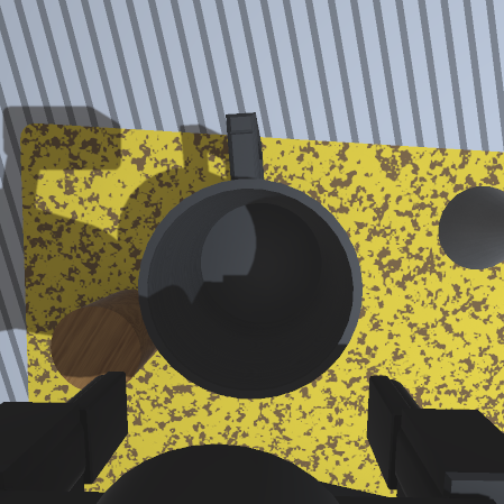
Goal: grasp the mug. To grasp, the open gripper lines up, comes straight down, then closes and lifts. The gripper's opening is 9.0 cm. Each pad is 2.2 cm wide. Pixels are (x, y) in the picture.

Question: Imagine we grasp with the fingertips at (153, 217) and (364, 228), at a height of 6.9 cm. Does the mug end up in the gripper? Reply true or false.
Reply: true
